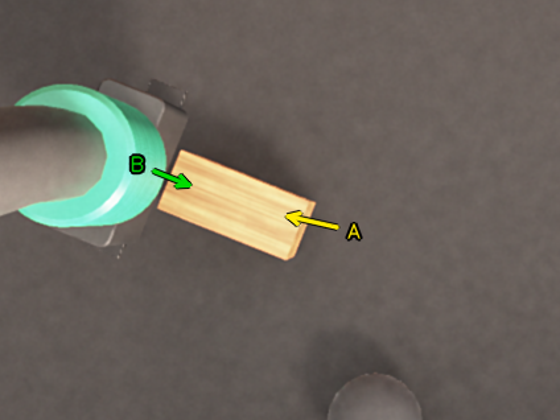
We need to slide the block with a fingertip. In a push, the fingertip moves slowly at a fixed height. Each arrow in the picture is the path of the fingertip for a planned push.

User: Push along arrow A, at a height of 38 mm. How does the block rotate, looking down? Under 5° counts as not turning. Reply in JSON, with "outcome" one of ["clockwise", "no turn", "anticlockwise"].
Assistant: {"outcome": "no turn"}
